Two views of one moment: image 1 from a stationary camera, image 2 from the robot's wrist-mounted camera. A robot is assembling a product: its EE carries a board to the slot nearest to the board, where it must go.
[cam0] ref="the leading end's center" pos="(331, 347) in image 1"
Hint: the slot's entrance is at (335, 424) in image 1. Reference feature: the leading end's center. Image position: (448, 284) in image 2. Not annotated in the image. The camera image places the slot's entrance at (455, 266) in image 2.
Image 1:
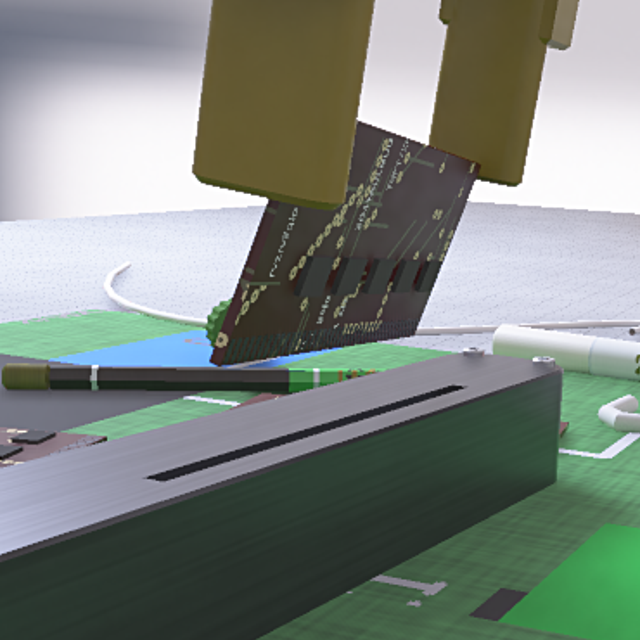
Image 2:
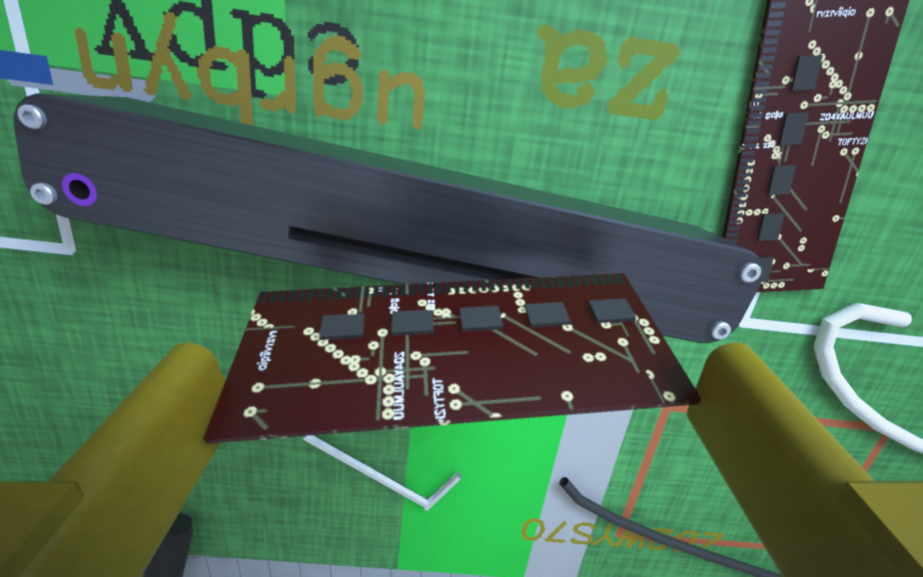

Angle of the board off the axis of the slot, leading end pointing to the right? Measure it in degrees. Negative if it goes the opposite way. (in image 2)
-6
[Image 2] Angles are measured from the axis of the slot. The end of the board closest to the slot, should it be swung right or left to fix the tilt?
It should be swung right.
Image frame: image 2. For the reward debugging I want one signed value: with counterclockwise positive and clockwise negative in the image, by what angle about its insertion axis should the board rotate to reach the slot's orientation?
-12°
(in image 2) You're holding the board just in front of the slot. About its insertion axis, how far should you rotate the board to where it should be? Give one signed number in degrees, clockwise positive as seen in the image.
+12°
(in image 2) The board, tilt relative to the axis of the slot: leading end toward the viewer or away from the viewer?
Toward
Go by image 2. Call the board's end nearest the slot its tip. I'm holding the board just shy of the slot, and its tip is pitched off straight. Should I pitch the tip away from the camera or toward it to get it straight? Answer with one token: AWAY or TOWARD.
AWAY
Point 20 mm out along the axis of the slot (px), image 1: (338, 303)
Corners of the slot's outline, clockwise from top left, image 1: (144, 477), (452, 384), (468, 387), (164, 481)
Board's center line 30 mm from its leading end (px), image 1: (398, 172)
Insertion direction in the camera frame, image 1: [-0.06, 0.98, 0.20]
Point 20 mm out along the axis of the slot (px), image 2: (455, 297)
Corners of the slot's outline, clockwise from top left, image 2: (289, 225), (612, 292), (608, 303), (288, 239)
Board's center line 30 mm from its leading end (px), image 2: (461, 393)
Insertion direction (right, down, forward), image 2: [-0.01, -0.38, 0.92]
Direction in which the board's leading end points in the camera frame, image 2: [-0.10, -0.65, 0.75]
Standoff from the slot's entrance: 13.1 mm
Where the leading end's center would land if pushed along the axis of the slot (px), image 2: (449, 265)
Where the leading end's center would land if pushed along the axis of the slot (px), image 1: (330, 425)
